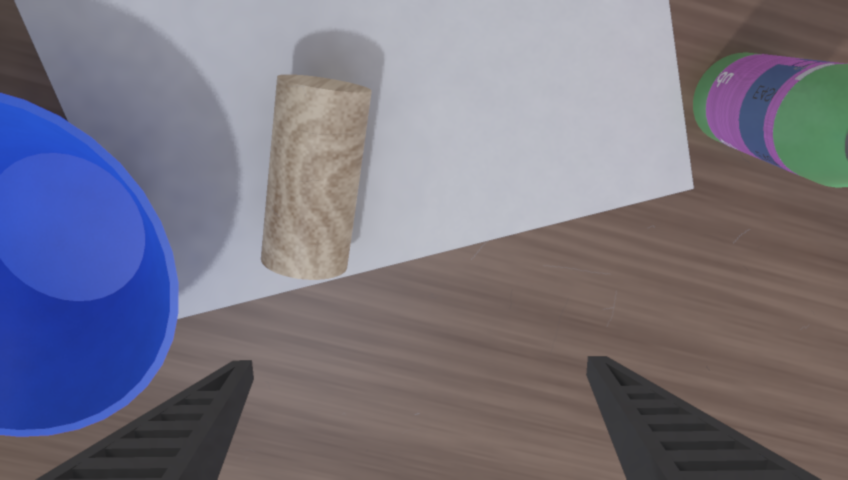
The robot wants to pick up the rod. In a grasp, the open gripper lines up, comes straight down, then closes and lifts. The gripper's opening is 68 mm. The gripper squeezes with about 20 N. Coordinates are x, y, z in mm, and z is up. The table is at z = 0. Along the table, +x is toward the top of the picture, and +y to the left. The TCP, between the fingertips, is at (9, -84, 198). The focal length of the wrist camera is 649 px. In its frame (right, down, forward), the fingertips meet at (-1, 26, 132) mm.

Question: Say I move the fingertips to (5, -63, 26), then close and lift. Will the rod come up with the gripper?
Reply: No.

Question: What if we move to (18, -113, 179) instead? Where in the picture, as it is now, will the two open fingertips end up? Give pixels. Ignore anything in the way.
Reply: (397, 291) and (695, 288)

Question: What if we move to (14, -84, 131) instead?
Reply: (305, 239) and (532, 237)

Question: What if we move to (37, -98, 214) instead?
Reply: (299, 274) and (707, 270)

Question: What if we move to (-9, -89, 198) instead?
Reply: (279, 444) and (599, 440)
